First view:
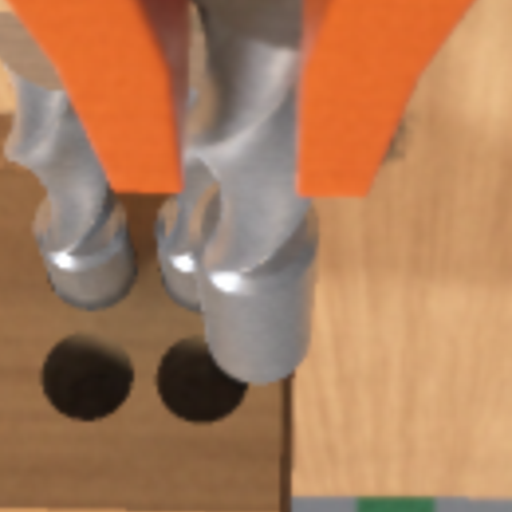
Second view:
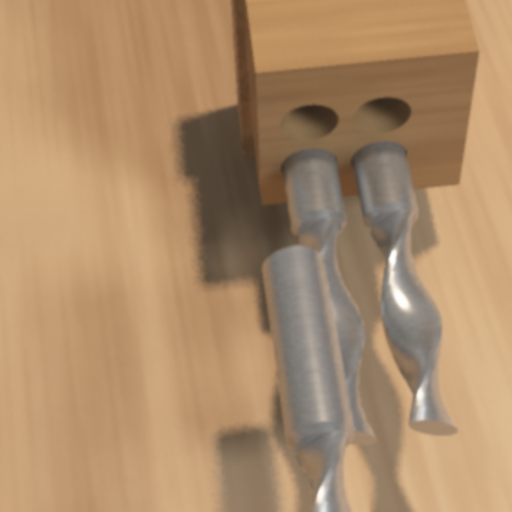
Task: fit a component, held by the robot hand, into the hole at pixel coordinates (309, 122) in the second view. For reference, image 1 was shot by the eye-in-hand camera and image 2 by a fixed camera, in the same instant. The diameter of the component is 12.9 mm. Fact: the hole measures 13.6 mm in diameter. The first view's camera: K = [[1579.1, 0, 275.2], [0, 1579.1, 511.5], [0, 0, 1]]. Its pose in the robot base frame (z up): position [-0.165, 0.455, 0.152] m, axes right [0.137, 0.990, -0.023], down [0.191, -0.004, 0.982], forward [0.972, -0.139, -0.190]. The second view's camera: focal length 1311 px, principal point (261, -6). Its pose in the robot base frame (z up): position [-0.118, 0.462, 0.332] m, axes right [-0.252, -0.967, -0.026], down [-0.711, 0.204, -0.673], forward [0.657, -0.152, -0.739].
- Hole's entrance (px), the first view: (202, 379)
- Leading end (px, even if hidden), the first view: (259, 334)
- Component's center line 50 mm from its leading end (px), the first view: (252, 194)
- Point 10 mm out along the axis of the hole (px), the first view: (199, 359)
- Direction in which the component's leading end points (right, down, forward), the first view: [0.00, 0.15, 0.99]
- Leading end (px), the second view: (292, 259)
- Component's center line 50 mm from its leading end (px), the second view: (329, 493)
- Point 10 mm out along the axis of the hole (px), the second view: (315, 158)
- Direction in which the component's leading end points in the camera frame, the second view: [-0.12, -0.70, 0.70]
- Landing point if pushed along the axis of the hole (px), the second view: (272, 113)
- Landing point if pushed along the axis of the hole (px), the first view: (258, 412)

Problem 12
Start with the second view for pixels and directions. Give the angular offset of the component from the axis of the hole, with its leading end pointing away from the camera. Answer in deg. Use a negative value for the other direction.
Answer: 2

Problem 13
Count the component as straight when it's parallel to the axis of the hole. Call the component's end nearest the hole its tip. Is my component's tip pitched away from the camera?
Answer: Yes.

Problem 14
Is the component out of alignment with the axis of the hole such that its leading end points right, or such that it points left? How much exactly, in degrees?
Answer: Left, 1 deg

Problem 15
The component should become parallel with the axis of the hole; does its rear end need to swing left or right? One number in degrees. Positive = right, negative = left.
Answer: -1

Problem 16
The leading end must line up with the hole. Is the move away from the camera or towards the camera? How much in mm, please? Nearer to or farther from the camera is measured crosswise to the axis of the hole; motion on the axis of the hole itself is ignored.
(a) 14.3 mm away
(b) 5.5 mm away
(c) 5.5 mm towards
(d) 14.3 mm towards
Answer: b

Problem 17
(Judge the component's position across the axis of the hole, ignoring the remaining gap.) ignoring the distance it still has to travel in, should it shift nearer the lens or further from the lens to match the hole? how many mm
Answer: further from the lens, 5.5 mm
